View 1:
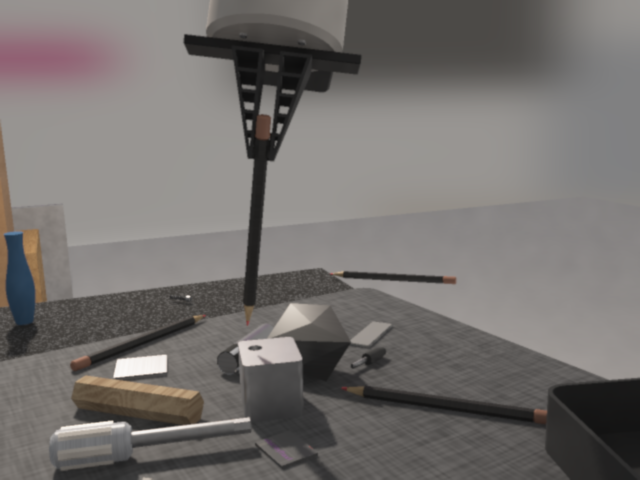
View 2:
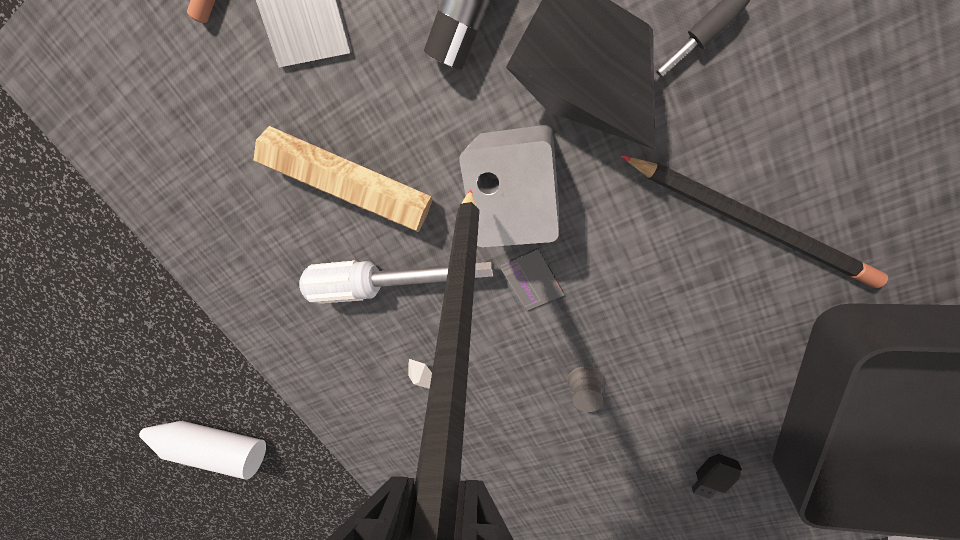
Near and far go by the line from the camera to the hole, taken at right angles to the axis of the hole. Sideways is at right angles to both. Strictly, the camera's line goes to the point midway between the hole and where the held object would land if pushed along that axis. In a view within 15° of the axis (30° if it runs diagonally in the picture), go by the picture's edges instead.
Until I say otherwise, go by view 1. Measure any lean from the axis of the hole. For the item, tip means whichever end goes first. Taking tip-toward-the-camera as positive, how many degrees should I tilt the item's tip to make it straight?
10 degrees
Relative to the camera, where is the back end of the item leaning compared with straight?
Toward the camera
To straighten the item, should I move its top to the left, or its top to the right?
Top to the left
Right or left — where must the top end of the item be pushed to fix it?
It must be pushed to the left.
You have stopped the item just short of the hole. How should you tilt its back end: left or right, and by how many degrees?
Left, 7°
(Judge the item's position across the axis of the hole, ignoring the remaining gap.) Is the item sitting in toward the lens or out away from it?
out
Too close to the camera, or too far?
Too far.
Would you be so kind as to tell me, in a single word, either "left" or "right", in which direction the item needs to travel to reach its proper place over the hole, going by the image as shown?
right
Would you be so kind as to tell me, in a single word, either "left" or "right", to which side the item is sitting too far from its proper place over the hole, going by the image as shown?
left
